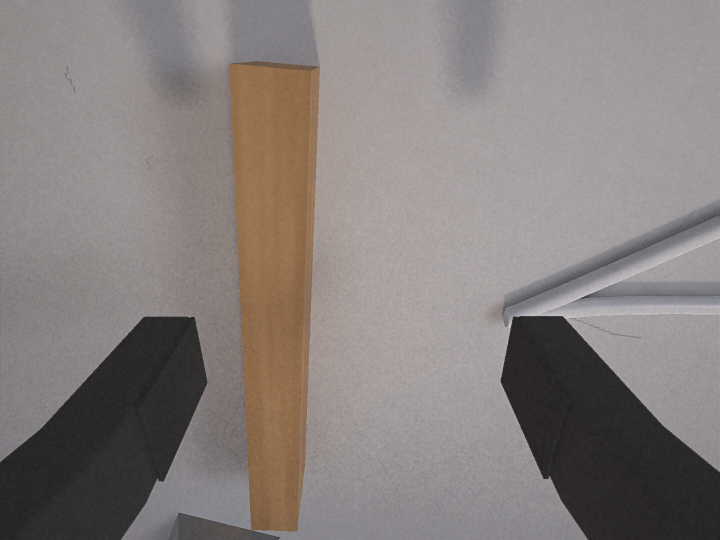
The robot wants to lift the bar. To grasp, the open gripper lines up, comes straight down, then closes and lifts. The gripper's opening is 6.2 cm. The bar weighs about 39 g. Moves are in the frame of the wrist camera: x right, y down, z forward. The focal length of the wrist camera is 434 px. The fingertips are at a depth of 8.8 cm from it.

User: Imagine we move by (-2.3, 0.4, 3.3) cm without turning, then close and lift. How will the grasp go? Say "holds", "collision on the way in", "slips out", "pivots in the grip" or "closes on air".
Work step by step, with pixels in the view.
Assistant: Open fingertips: (162, 343) and (385, 342)
Their height above the table: 2.3 cm
Way in: clear.
The fingers overlap it by 0.4 cm from their tips.
Width at the pads: 1.6 cm
Once gripped, the pads press on it head-on.
Weight: about 39 g
Center of mass: (280, 334), 0.4 cm horizontally from the middle of where it's gripped
The pads can hold that.
Answer: holds

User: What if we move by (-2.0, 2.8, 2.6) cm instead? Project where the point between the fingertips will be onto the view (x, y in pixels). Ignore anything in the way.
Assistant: (278, 437)
